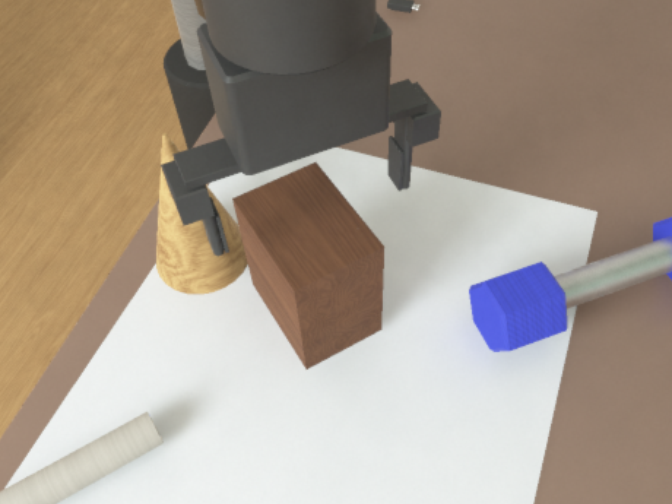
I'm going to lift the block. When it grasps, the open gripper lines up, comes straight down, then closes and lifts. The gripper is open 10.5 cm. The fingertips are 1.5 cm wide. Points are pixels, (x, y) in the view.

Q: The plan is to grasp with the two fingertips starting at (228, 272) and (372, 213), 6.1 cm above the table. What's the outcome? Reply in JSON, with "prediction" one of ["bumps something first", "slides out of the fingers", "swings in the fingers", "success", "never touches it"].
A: {"prediction": "success"}
